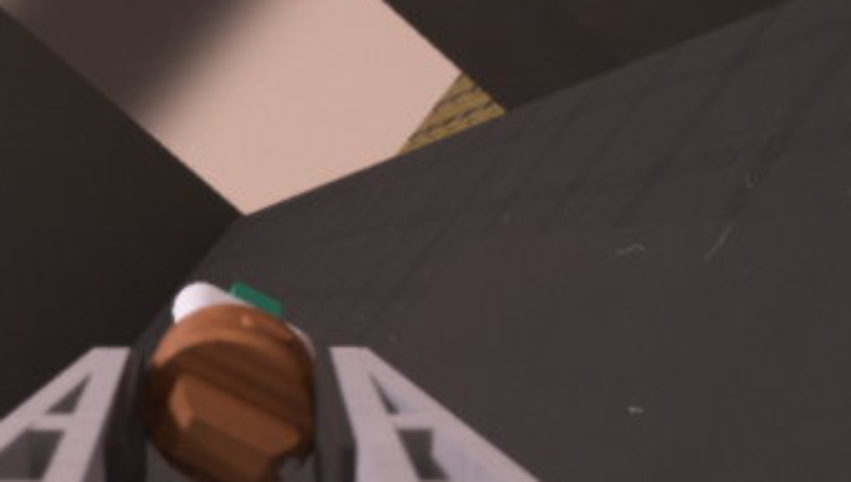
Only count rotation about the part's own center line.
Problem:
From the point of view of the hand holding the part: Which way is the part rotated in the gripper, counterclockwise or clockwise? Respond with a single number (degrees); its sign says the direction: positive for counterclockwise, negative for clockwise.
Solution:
-27.0
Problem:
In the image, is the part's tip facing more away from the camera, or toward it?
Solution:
Away
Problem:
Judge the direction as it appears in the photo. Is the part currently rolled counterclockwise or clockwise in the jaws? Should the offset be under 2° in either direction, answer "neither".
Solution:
Clockwise
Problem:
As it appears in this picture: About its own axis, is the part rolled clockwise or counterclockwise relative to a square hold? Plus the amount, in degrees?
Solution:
27.0° clockwise
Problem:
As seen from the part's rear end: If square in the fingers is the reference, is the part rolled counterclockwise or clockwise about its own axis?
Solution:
Clockwise
